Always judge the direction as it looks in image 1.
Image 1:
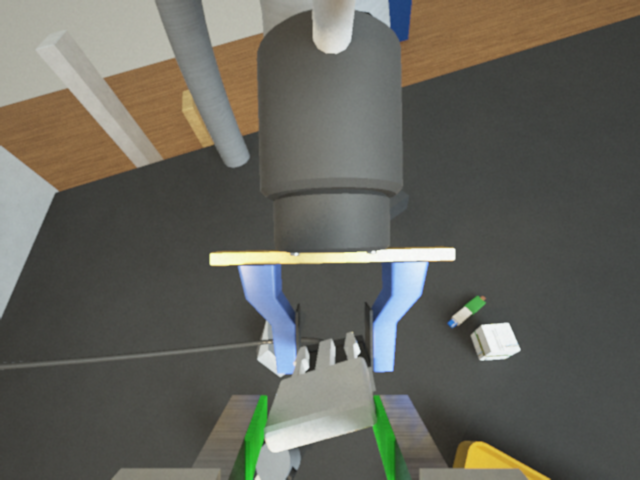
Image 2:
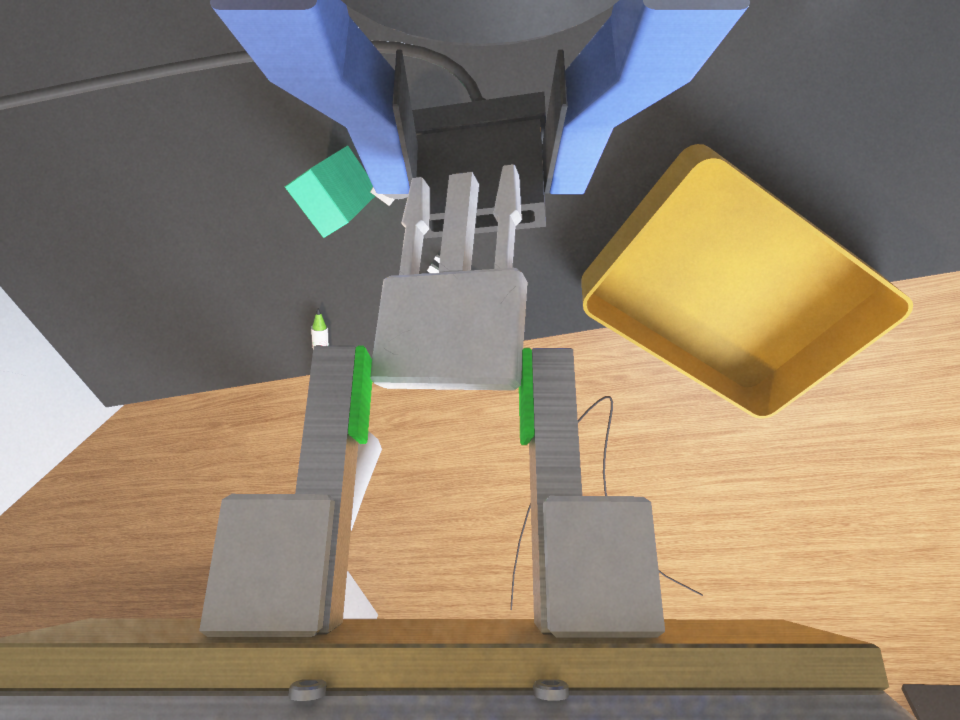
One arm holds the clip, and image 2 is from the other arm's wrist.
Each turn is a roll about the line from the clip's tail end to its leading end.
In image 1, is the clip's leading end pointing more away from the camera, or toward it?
away
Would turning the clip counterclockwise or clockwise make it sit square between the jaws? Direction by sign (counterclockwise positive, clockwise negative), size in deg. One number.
-20
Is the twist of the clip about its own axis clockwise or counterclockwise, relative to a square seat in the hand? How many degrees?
20° counterclockwise
